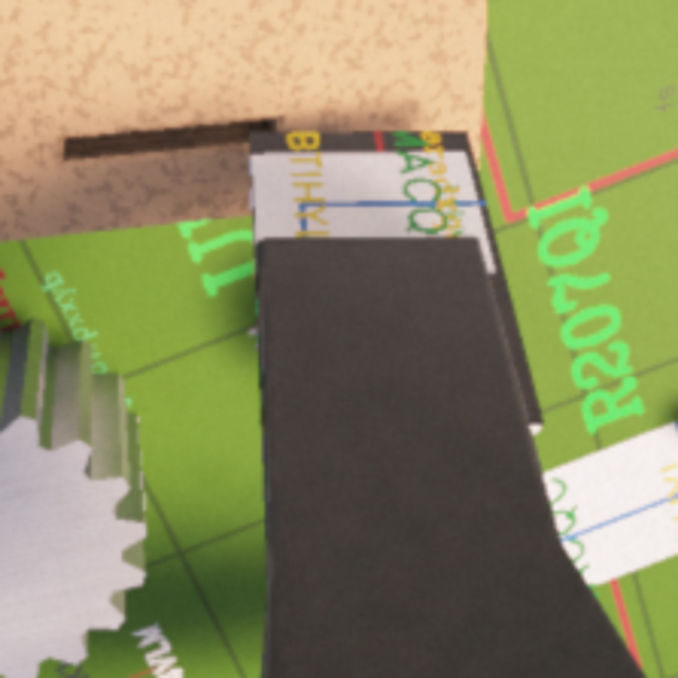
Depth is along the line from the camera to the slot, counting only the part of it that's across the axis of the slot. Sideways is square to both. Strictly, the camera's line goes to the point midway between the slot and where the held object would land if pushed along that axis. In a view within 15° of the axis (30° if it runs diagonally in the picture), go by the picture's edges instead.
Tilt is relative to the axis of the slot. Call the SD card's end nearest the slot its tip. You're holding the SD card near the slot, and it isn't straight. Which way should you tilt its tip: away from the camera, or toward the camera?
away
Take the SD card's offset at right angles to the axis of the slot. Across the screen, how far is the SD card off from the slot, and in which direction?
19 mm to the right
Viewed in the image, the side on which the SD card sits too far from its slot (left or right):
Right
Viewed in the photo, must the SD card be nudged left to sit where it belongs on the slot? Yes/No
Yes
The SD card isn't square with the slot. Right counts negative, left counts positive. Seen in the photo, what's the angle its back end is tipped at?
18°
